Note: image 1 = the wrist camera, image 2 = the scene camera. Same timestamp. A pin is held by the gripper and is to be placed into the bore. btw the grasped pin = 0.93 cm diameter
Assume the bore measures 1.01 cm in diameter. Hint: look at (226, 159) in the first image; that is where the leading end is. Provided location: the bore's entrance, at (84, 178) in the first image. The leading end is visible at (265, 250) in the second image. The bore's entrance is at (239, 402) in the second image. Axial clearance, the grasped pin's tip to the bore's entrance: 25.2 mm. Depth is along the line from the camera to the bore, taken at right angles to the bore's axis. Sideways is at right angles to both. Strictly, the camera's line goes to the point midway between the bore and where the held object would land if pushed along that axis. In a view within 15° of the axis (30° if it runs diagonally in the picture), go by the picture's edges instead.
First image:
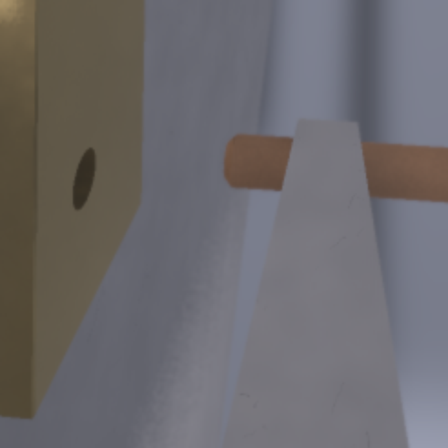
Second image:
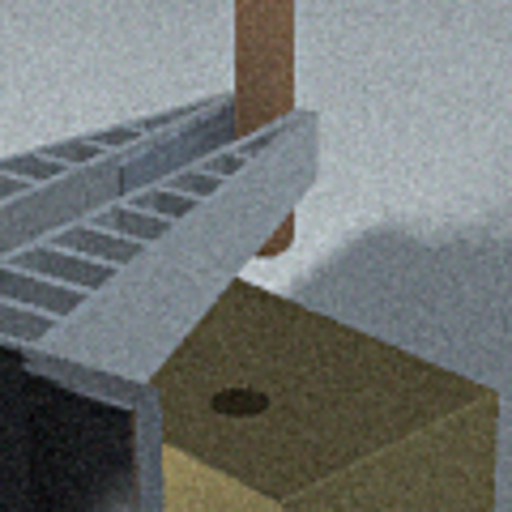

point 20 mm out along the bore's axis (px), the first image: (190, 185)
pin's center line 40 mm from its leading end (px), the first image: (433, 173)
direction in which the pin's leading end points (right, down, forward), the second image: [0.02, 0.87, 0.49]
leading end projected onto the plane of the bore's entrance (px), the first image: (100, 151)
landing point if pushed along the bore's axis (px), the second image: (266, 386)
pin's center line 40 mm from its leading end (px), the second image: (264, 17)
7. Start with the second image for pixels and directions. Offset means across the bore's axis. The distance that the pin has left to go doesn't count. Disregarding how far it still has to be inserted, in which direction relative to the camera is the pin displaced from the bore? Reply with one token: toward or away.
away
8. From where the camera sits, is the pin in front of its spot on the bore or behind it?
behind
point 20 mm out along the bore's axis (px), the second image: (238, 294)
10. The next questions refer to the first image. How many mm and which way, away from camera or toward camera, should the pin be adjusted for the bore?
5.5 mm toward the camera.
